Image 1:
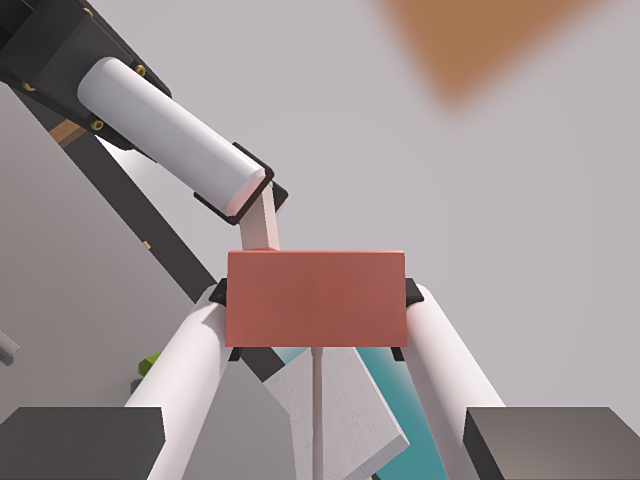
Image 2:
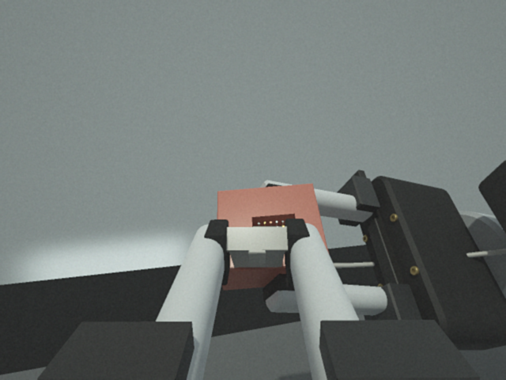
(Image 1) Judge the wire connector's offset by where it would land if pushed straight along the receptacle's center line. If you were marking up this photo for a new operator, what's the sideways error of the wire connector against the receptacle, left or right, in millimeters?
Left, 18 mm
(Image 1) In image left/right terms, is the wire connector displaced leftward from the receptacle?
Yes
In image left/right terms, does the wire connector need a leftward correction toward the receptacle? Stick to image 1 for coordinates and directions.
No
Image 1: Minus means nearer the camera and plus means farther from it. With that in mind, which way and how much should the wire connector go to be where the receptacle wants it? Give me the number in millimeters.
-11 mm
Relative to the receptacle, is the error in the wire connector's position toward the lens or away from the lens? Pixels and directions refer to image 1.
Away from the lens
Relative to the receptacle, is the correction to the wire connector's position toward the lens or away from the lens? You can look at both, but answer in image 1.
Toward the lens
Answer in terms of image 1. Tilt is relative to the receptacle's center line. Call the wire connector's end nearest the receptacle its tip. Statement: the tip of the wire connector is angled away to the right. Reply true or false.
true
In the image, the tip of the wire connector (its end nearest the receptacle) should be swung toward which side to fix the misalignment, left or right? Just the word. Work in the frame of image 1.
left
